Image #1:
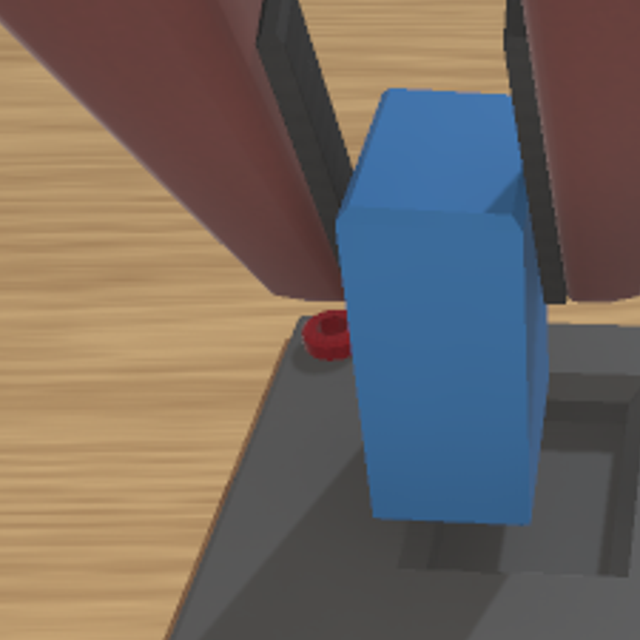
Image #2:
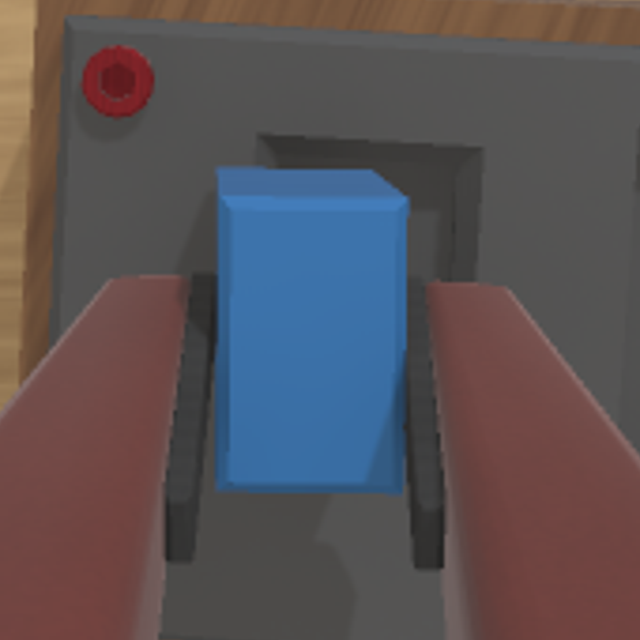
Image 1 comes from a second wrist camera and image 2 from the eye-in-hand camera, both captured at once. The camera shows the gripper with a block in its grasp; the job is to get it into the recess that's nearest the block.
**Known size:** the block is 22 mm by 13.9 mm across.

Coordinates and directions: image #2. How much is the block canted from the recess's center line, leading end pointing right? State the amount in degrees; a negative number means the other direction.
-3.2
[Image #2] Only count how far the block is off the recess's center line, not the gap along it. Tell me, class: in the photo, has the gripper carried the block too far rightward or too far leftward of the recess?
It has carried it too far leftward.
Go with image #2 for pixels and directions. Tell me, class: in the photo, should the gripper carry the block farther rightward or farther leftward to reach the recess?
It should carry it farther rightward.
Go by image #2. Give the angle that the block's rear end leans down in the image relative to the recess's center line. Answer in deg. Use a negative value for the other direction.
-2.6
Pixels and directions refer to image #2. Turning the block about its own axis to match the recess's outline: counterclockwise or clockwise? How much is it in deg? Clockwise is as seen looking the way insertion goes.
Clockwise, 2.5°
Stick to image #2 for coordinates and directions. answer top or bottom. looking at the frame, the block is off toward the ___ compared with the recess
top
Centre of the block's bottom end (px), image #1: (466, 452)
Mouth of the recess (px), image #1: (531, 465)
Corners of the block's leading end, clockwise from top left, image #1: (417, 386), (538, 392), (521, 525), (386, 519)
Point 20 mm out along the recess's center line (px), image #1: (513, 288)
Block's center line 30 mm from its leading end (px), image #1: (447, 158)
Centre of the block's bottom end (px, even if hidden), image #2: (292, 289)
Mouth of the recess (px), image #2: (360, 296)
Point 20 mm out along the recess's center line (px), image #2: (367, 343)
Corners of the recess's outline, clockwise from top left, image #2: (276, 156), (460, 167), (443, 436), (261, 424)
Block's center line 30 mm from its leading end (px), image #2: (311, 345)
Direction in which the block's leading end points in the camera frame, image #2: [0.01, -0.02, 1.00]
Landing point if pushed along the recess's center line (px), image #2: (292, 287)
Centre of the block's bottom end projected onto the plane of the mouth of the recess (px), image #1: (468, 460)
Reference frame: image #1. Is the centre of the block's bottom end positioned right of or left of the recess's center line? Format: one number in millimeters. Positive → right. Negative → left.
-6
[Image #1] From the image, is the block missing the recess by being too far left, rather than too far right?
Yes
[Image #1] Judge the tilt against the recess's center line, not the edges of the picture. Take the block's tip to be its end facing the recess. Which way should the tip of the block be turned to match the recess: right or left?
Right
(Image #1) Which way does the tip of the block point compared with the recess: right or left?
Left
